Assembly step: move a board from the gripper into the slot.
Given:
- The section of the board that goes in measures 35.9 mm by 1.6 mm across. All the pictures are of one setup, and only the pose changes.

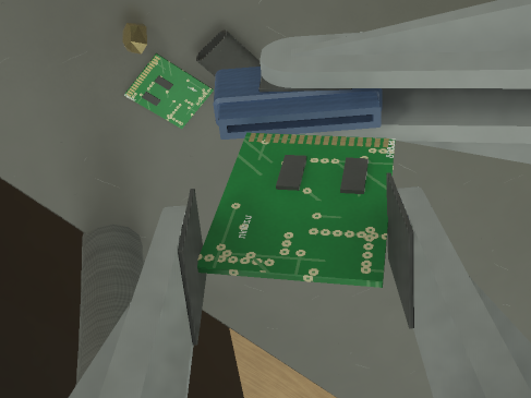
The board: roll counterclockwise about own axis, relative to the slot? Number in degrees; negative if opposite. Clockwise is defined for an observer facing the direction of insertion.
0
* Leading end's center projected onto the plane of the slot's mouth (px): (317, 122)
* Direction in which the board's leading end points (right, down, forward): [0.19, -0.58, 0.79]
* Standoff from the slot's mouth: 6.7 mm

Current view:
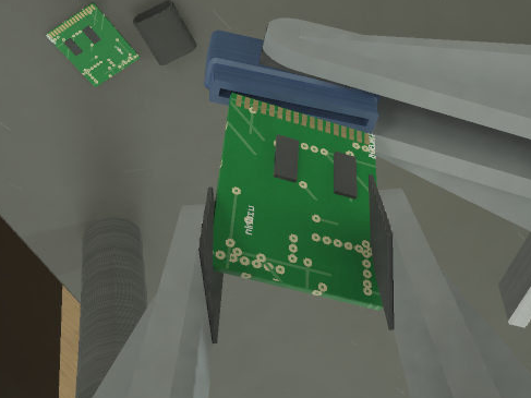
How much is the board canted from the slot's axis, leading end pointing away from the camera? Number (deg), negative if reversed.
-12
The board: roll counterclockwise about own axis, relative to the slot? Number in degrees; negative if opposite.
-5
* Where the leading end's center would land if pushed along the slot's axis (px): (303, 112)
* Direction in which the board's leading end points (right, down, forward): [0.06, -0.74, 0.67]
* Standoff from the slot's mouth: 1.7 mm

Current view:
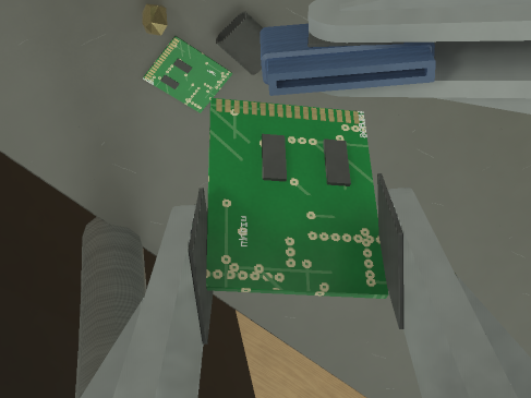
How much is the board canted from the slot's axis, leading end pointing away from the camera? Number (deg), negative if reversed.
-19
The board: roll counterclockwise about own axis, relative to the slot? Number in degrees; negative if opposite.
-14
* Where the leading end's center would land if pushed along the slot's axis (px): (286, 86)
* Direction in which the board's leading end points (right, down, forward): [-0.03, -0.81, 0.59]
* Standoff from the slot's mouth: 9.4 mm

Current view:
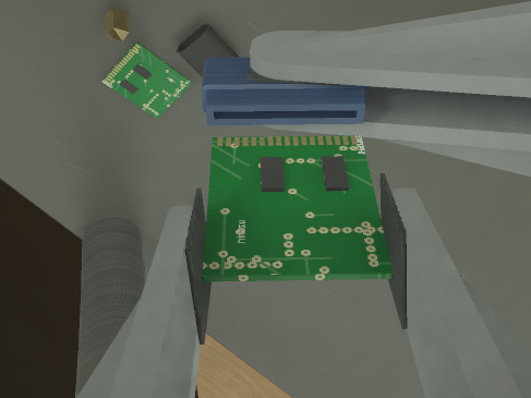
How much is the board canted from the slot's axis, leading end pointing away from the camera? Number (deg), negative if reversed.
0
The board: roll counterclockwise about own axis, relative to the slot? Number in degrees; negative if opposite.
0
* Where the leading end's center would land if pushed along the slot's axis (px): (285, 114)
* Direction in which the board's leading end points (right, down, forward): [-0.03, -0.58, 0.82]
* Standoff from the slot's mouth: 10.9 mm

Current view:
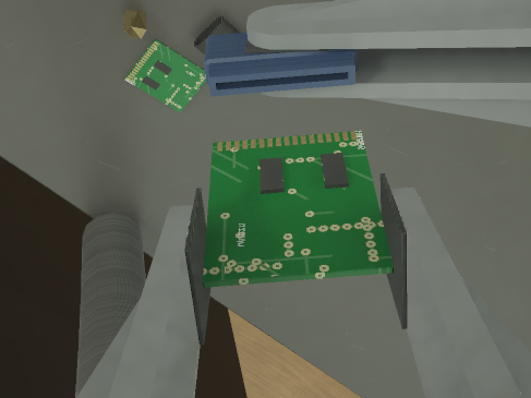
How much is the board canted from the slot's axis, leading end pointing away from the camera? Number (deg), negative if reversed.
0
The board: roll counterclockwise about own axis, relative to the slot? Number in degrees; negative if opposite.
0
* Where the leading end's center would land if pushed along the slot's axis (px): (282, 81)
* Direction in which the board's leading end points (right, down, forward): [-0.03, -0.57, 0.82]
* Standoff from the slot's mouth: 28.4 mm

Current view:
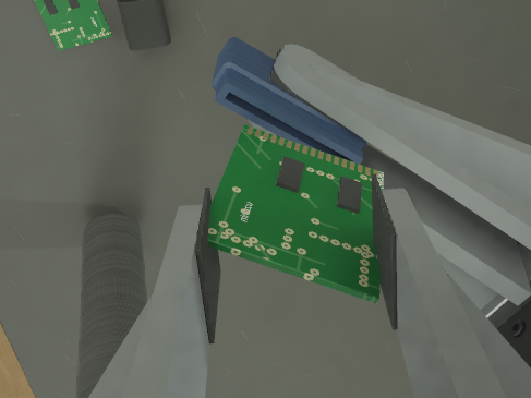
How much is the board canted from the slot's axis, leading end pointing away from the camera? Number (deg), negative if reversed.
4
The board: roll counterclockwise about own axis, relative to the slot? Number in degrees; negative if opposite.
15
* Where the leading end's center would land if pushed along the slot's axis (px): (312, 140)
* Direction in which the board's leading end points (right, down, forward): [0.15, -0.48, 0.86]
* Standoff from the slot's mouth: 4.6 mm

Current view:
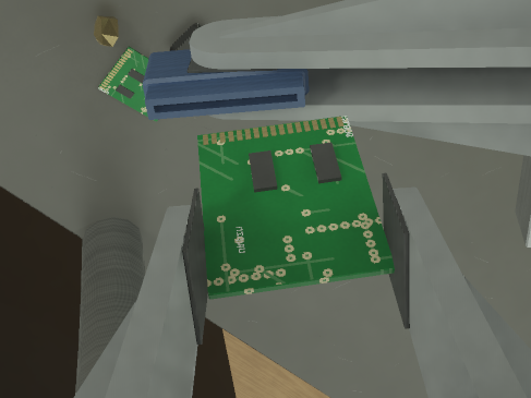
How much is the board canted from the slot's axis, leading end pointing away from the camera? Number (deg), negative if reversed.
-7
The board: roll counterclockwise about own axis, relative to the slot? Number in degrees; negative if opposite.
0
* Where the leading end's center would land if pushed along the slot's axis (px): (271, 100)
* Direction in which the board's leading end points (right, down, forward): [-0.12, -0.66, 0.74]
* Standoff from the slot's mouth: 12.6 mm

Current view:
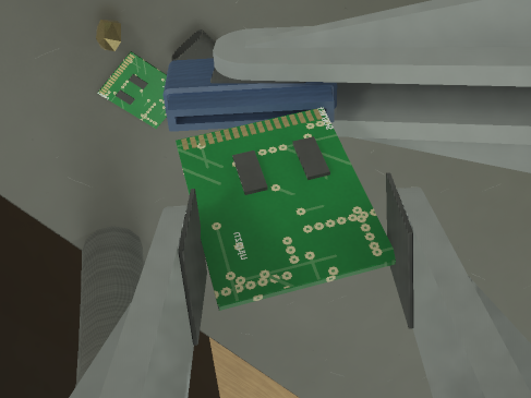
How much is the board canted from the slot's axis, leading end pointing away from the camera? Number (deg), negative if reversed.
-10
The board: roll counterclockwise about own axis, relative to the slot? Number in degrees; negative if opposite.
2
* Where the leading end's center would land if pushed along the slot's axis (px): (250, 116)
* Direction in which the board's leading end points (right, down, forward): [-0.27, -0.68, 0.69]
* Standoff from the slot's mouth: 4.2 mm
